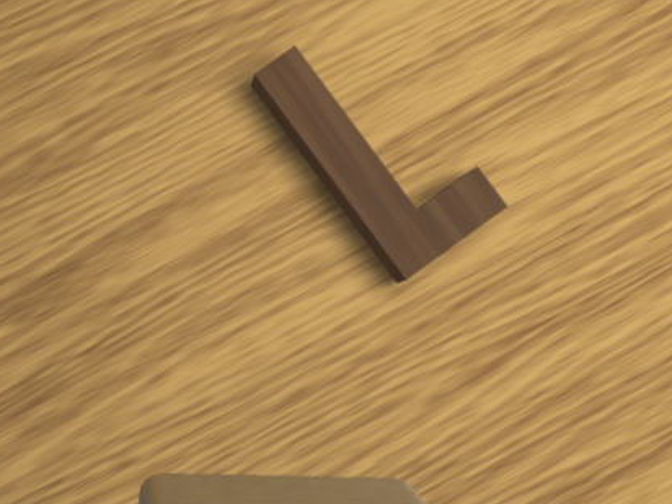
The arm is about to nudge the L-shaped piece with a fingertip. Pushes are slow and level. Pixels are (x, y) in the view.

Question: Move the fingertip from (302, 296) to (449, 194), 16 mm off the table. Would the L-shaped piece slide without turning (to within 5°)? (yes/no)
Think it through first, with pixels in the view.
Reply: In the view, it goes mostly right.
The center of mass is at (371, 176).
The push's line passes below the center of mass.
Pushing right, below the center of mass, turns it counterclockwise.
Answer: no
